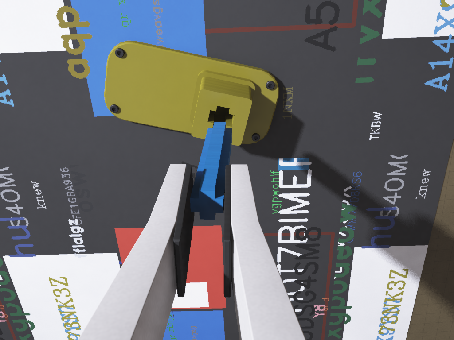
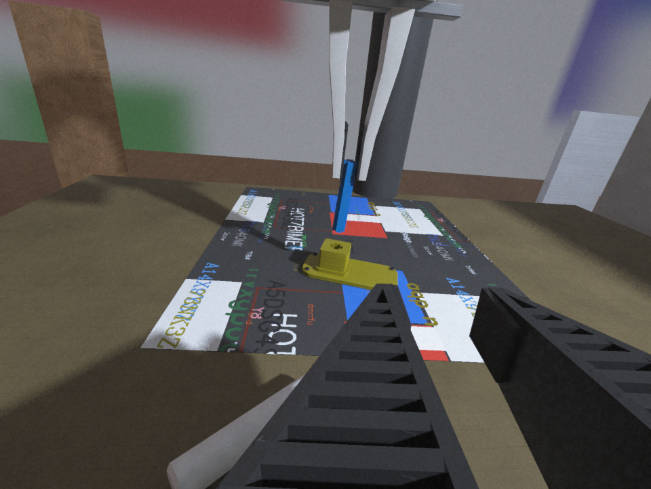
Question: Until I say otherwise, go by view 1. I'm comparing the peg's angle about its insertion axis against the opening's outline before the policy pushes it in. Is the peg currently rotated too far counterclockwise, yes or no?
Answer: Yes.
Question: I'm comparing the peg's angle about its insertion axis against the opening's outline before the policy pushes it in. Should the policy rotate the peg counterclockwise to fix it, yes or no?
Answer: No.
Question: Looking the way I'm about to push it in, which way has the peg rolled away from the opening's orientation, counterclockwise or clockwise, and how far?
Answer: Counterclockwise, 12°.
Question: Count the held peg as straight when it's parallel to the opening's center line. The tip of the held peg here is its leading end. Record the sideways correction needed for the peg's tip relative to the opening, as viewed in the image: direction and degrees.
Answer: Left, 3°
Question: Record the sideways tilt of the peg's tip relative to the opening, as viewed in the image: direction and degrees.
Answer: Right, 3°
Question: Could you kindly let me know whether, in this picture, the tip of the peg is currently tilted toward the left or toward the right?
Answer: The tip is tilted toward the right.
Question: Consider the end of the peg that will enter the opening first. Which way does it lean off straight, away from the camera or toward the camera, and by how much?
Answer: Away from the camera, 3°
